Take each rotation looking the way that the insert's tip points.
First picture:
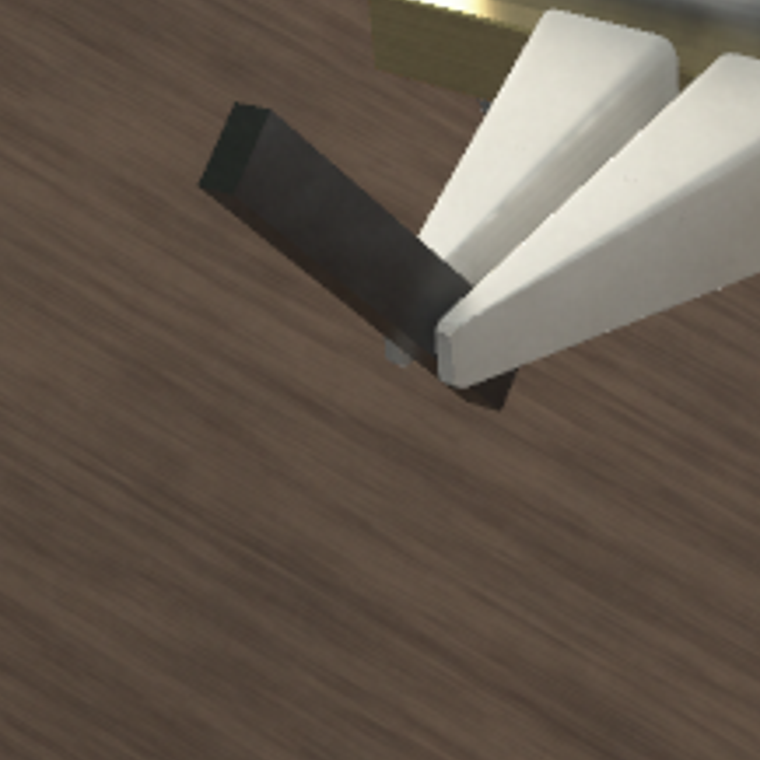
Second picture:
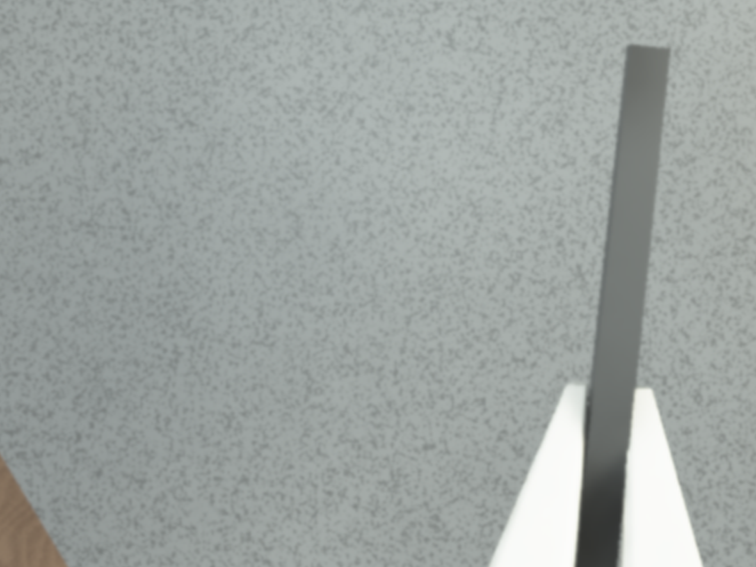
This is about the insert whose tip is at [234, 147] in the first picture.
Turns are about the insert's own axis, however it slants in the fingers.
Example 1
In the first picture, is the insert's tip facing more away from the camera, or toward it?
Toward

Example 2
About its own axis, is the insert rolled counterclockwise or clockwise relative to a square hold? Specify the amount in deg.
4° clockwise
